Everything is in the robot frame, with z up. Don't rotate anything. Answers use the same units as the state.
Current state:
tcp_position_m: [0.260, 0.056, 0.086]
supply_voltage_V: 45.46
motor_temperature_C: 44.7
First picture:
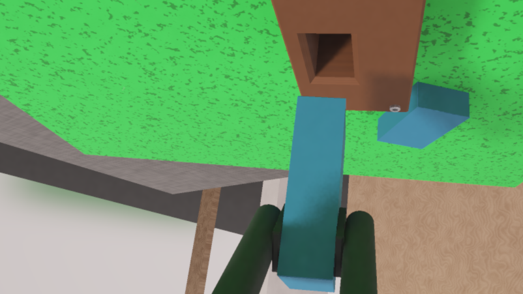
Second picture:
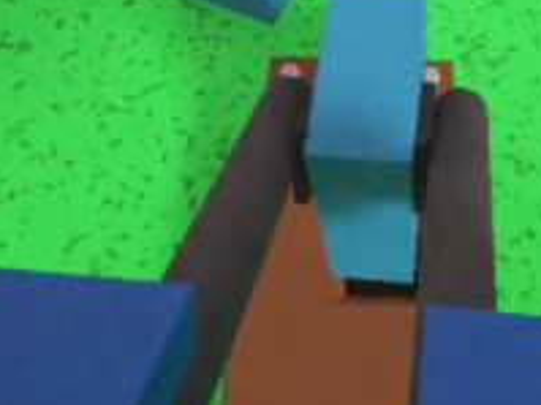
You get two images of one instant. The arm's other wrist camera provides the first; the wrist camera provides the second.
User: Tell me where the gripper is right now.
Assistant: [0.260, 0.056, 0.086]

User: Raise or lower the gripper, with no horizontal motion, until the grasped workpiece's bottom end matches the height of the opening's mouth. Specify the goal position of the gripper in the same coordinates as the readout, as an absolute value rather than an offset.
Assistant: [0.260, 0.056, 0.063]
